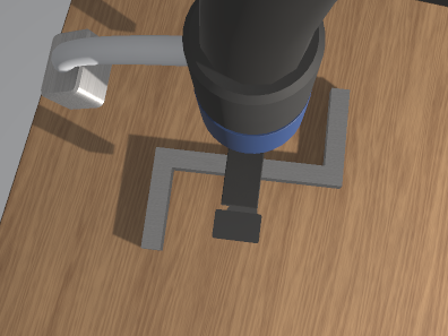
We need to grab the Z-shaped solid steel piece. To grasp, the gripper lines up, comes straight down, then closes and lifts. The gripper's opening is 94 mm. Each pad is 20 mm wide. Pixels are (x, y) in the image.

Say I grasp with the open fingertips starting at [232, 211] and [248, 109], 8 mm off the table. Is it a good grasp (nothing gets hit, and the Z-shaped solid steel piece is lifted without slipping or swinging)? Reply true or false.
true
